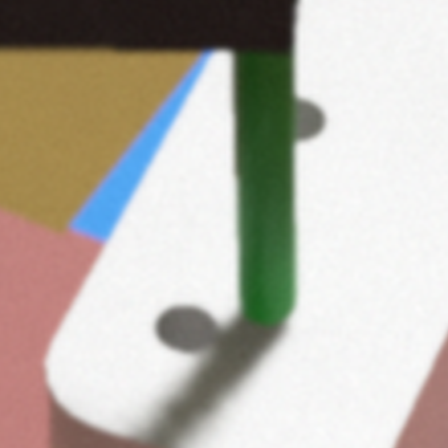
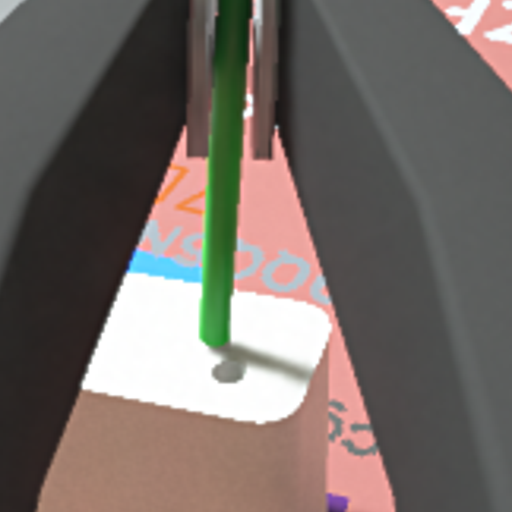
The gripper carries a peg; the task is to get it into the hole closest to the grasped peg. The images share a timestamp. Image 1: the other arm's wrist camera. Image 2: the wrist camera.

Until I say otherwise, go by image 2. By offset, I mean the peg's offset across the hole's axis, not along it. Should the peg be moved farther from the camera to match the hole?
No

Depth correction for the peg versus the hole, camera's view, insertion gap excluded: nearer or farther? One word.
nearer

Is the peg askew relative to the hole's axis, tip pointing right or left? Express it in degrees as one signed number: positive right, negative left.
-4

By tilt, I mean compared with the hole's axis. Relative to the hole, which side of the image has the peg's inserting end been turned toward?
Left

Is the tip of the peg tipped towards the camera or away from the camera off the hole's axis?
away

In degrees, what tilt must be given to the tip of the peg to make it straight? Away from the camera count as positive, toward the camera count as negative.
-4°

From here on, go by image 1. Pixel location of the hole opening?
[185, 328]

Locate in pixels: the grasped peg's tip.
[267, 304]

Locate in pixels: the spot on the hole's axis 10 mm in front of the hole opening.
[190, 233]

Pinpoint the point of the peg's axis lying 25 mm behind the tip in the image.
[263, 65]

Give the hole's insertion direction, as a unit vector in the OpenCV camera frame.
[-0.06, 0.49, 0.87]

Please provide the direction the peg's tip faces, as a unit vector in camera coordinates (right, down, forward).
[0.00, 0.43, 0.90]

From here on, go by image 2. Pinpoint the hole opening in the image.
[228, 372]

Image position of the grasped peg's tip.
[213, 338]

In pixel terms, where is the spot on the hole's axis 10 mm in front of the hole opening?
[227, 307]

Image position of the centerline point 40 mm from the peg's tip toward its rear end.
[230, 78]

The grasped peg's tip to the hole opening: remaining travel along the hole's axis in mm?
1.0 mm

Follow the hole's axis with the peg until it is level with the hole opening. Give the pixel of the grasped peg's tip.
[214, 344]

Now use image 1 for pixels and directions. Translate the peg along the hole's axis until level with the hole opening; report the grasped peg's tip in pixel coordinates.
[267, 313]
